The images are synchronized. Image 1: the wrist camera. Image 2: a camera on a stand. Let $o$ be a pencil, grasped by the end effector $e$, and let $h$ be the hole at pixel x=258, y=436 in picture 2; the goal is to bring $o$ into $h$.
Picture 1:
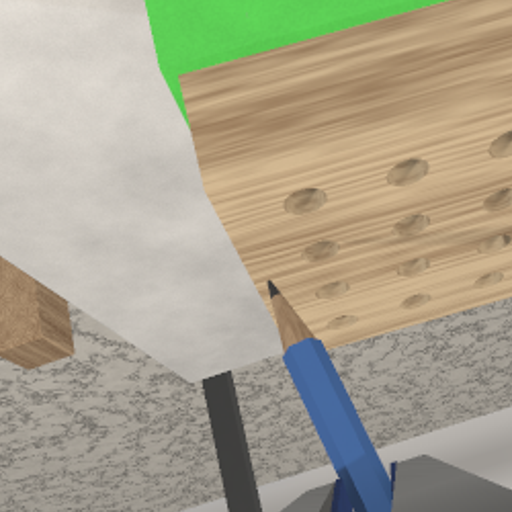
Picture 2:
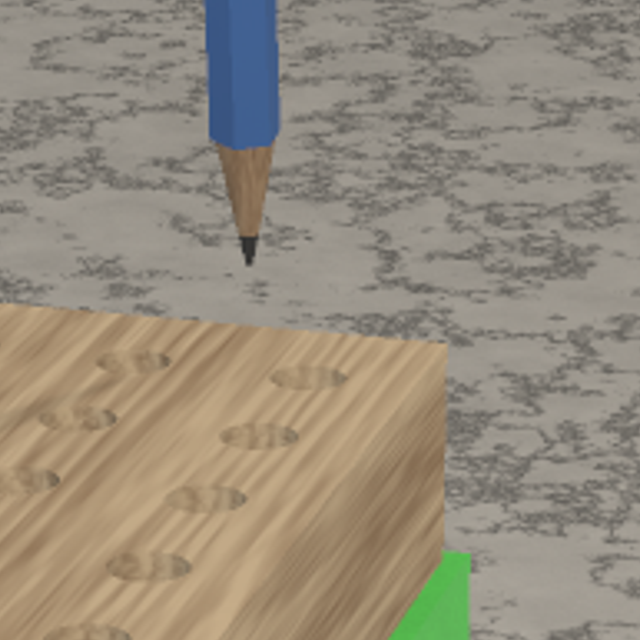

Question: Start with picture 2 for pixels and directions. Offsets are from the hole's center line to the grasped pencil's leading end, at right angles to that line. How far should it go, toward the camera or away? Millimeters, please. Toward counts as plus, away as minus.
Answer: +36 mm

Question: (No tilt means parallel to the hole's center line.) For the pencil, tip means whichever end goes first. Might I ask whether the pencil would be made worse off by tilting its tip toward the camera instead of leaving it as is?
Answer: No

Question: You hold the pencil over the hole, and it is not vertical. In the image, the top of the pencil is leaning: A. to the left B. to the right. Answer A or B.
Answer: A

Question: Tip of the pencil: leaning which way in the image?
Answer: Right

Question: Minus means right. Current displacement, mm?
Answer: 1 mm

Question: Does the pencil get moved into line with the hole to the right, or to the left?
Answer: right

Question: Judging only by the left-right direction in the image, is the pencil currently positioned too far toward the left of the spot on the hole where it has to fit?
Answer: Yes
